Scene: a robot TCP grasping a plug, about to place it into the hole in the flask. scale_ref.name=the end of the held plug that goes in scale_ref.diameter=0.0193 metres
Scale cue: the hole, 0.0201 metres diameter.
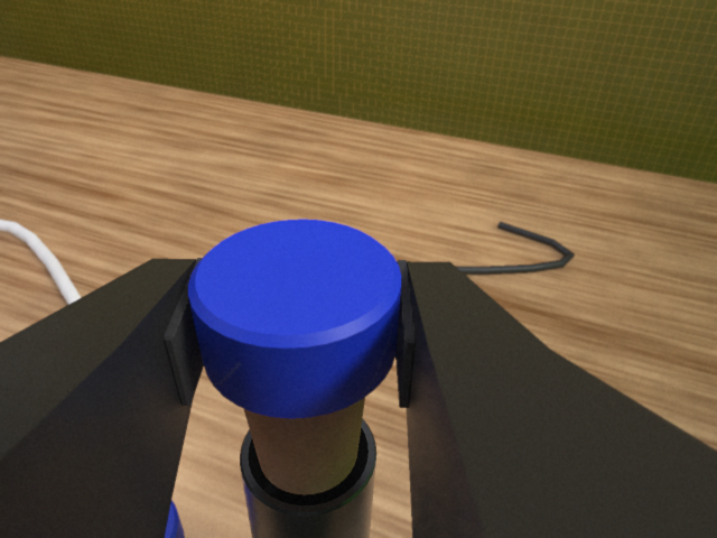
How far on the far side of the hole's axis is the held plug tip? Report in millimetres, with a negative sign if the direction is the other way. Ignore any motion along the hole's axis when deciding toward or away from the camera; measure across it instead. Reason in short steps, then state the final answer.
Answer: Tip at (308, 449), hole at (308, 449)
Gap along the axis ≈ 0.4 mm
Pushed straight in, it lands at (308, 451)
Its miss has a component of 1.8 px closer to the camera
Scale that way ≈ 5.14 px/mm
Offset = 1.8 / 5.14 = 0.4 mm
=> -0.4
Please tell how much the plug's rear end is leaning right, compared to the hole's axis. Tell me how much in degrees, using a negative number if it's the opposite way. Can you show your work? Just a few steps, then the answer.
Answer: Tip at (308, 449)
30 mm back along its center line: (298, 311)
If it were straight, that would be at (303, 315)
The difference has a component of 4.1 px left
At about 7.46 px/mm, that's 4.1 / 7.46 = 0.5 mm
Its rear end leans asin(0.5 / 30) = 1° that way, so its tip points right
=> -1
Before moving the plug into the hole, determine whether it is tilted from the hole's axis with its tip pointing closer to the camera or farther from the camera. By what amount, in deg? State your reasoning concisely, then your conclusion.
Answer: Tip at (308, 449)
30 mm back along its center line: (298, 311)
If it were straight, that would be at (303, 315)
The difference has a component of 3.9 px farther from the camera
At about 4.93 px/mm, that's 3.9 / 4.93 = 0.8 mm
Its rear end leans asin(0.8 / 30) = 2° that way, so its tip points closer to the camera
=> 2 degrees closer
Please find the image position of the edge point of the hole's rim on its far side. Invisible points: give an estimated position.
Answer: (306, 401)
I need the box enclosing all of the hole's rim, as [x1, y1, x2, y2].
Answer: [248, 402, 368, 505]
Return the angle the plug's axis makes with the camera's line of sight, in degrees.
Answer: 36
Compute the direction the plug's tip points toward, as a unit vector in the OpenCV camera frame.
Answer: [-0.01, 0.81, 0.58]
